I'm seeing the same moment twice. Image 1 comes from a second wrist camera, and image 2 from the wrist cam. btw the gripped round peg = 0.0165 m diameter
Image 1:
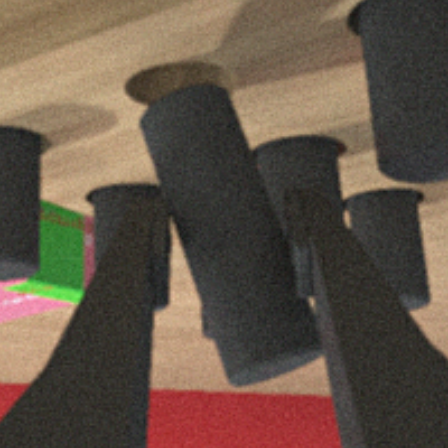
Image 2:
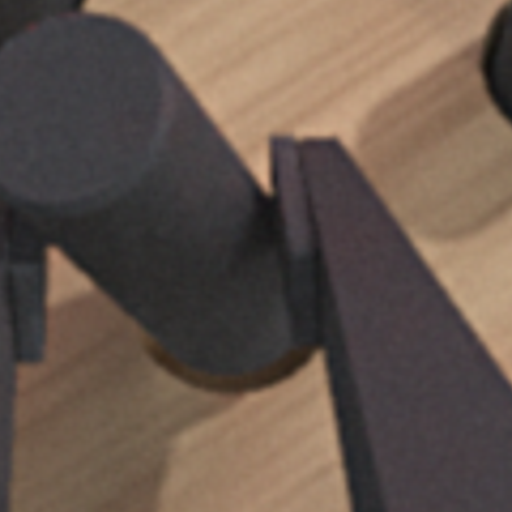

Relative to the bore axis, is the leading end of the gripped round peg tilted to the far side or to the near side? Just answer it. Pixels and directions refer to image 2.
far side
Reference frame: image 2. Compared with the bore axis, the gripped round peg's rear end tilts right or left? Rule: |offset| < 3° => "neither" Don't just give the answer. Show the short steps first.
Leading end at (234, 293)
30 mm back along its center line: (136, 185)
If it were straight, that would be at (237, 174)
The difference has a component of 101.6 px left
At about 12.37 px/mm, that's 101.6 / 12.37 = 8.2 mm
Its rear end leans asin(8.2 / 30) = 16° that way, so its leading end points right
Answer: left
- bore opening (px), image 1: (182, 86)
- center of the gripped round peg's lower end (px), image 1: (182, 105)
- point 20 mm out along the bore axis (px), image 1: (187, 195)
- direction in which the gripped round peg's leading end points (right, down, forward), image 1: [-0.33, -0.86, 0.39]
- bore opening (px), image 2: (232, 293)
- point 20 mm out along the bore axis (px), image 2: (234, 220)
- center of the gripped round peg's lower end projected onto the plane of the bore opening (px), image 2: (233, 307)
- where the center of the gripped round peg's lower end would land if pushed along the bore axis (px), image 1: (181, 83)
